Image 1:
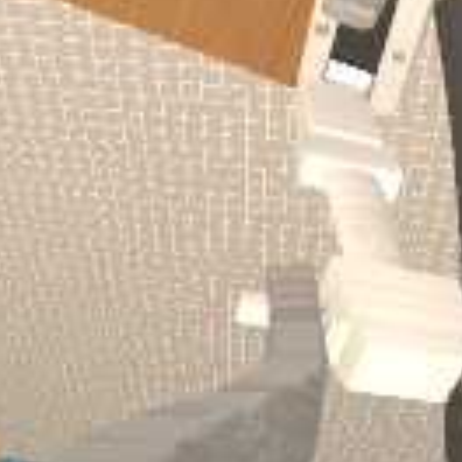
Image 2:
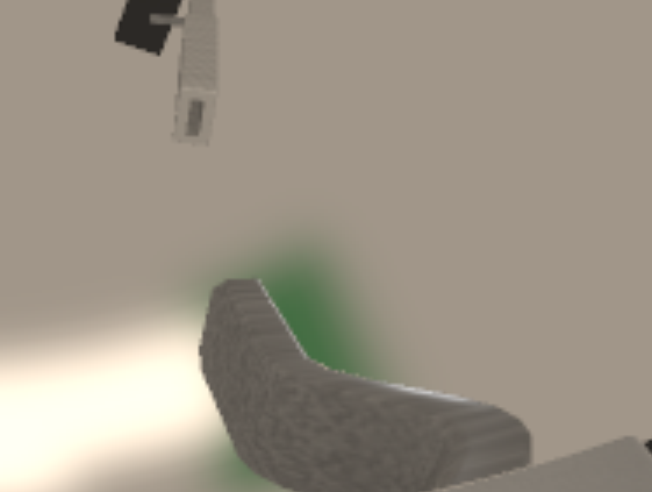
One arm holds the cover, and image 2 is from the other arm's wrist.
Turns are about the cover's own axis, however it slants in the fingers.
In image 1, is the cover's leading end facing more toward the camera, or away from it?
away

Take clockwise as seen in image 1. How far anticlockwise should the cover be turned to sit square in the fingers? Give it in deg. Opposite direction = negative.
14

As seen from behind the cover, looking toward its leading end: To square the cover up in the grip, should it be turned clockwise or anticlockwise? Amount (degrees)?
14° anticlockwise
